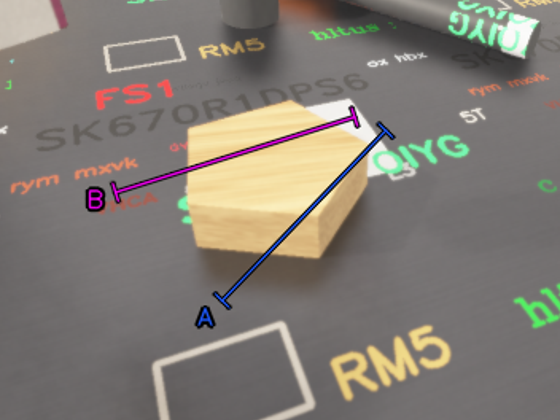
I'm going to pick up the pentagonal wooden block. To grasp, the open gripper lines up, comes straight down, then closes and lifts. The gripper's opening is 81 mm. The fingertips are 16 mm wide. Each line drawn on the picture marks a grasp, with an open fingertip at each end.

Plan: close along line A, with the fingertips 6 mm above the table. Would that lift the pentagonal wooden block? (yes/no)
yes
